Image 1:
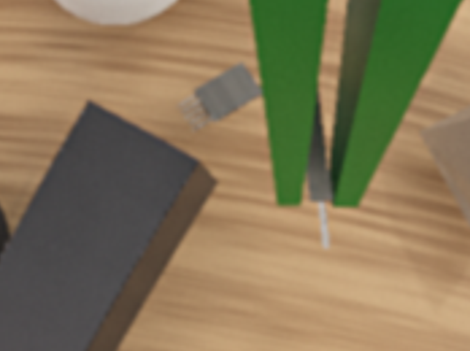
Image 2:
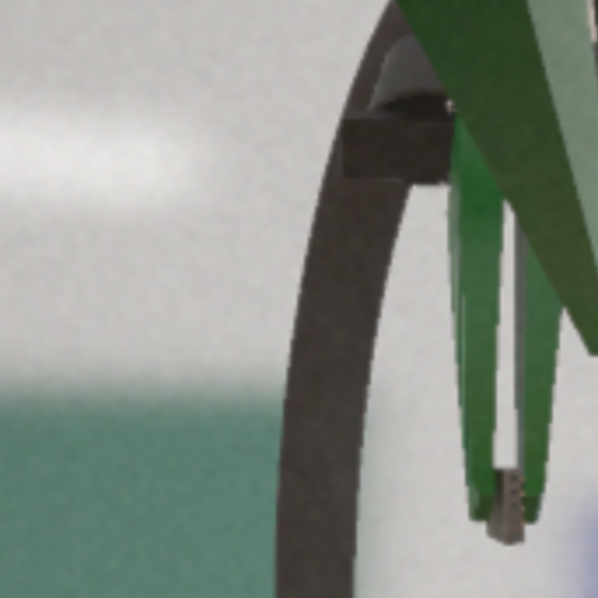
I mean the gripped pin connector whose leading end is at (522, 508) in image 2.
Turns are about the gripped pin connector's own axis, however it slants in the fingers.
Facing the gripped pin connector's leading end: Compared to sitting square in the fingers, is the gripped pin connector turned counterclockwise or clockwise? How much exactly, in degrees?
6° counterclockwise
